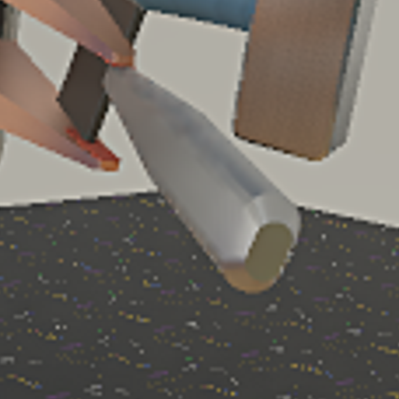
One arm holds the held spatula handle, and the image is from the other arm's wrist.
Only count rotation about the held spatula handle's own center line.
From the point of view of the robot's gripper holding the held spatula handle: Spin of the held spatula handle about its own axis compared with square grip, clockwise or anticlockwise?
anticlockwise
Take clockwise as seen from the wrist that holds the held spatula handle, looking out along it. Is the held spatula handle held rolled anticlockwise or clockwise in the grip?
anticlockwise
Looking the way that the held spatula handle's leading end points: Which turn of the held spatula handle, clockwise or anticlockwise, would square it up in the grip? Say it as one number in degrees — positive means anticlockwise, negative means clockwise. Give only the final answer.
-13
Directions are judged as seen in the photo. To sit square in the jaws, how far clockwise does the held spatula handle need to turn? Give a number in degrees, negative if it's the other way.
-13
